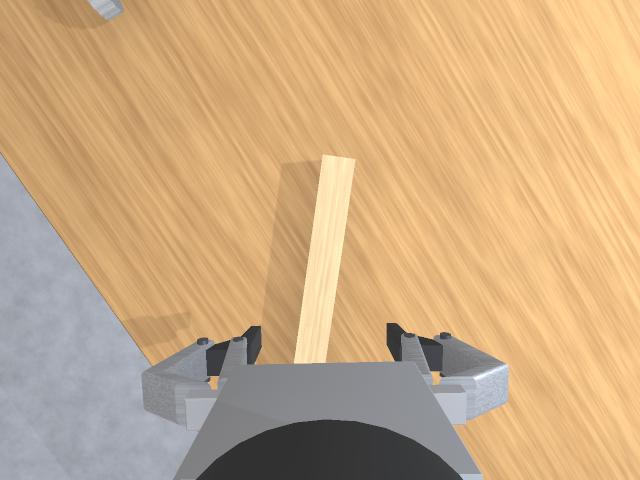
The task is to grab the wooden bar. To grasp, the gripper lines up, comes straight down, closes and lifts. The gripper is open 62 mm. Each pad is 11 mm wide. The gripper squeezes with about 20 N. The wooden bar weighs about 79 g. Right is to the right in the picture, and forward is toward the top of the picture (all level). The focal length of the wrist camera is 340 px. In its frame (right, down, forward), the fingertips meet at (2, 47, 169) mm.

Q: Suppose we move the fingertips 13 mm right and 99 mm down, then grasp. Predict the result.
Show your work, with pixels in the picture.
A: Open fingertips: (299, 289) and (378, 287)
Their height above the table: 15 mm
Way in: clear.
The fingers overlap it by 13 mm from their tips.
Width at the pads: 24 mm
Once gripped, the pads press on it about 5° from head-on.
Weight: about 79 g
Center of mass: (320, 286), 1 mm horizontally from the middle of where it's gripped
The pads can hold that.
Answer: It's held firmly, and lifts cleanly.

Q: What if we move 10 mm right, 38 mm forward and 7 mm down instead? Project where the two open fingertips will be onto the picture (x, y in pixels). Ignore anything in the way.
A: (282, 258) and (405, 255)

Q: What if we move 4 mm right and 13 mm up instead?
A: (265, 347) and (400, 344)

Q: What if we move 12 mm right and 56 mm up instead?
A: (268, 399) and (454, 395)

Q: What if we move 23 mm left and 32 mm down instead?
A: (231, 316) and (336, 313)
